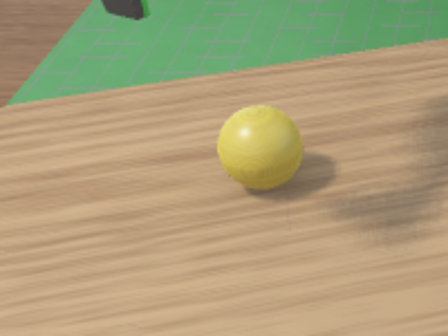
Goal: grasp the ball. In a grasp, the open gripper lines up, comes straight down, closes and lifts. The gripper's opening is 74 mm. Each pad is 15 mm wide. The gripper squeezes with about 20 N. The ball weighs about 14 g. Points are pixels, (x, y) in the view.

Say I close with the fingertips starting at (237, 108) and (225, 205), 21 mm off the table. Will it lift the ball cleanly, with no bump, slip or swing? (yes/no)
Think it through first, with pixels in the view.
Way in: clear.
The fingers overlap it by 15 mm from their tips.
Width at the pads: 32 mm
Once gripped, the pads press on it about 20° from head-on.
Weight: about 14 g
Center of mass: (260, 147), 10 mm horizontally from the middle of where it's gripped
The pads can hold that.
Answer: yes
